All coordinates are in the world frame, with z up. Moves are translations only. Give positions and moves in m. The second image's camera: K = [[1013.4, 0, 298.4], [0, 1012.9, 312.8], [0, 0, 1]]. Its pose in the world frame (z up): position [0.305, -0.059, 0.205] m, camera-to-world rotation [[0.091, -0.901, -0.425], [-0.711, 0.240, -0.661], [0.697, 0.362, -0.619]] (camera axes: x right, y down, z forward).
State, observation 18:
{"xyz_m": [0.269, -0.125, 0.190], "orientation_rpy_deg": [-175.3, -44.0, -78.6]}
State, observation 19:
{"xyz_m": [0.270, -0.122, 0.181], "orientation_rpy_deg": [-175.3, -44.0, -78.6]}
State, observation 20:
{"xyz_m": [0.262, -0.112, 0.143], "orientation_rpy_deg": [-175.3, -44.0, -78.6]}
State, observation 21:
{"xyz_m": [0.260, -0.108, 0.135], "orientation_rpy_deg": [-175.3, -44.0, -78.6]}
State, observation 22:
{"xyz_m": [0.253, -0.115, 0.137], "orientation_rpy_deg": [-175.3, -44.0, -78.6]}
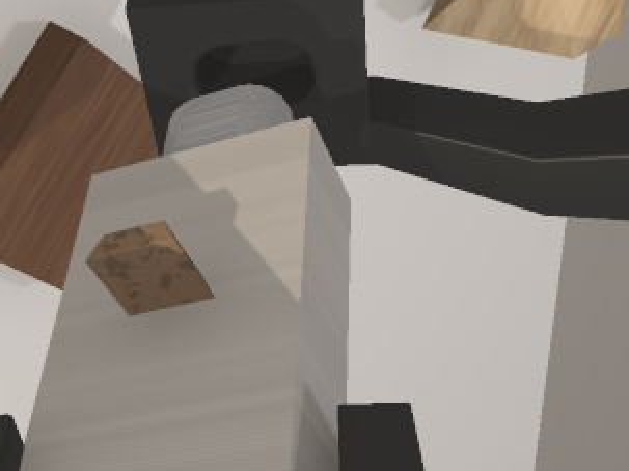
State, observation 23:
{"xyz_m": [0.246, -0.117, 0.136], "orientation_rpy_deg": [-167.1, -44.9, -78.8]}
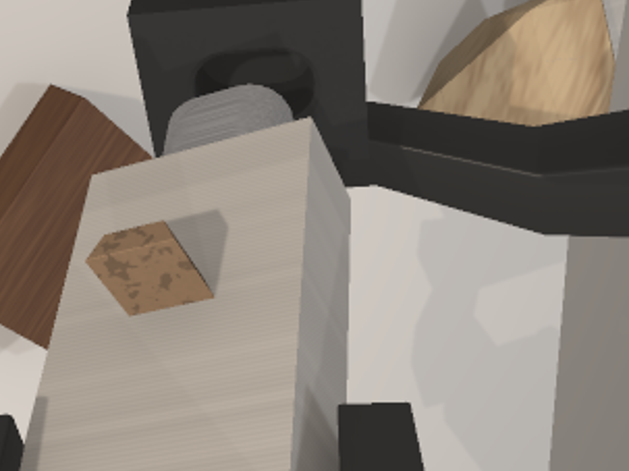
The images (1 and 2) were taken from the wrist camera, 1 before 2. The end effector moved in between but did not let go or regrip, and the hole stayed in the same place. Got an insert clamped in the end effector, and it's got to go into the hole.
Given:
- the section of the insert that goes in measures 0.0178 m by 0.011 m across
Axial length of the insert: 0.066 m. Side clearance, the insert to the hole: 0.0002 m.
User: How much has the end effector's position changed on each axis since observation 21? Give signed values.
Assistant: [-0.014, -0.009, 0.001]
